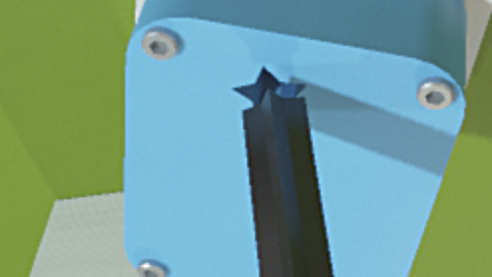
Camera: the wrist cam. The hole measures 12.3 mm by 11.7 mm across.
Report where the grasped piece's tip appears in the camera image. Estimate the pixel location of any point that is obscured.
(275, 109)

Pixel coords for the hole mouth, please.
(271, 95)

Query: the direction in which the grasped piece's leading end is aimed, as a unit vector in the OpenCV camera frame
[-0.12, -0.74, 0.66]

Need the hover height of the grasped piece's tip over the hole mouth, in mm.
3.9 mm

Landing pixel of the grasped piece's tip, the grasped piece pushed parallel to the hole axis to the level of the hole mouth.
(278, 91)

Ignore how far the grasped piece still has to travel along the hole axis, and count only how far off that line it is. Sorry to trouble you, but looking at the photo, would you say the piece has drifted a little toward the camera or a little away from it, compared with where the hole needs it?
toward

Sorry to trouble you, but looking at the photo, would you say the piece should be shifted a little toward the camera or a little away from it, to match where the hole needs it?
away
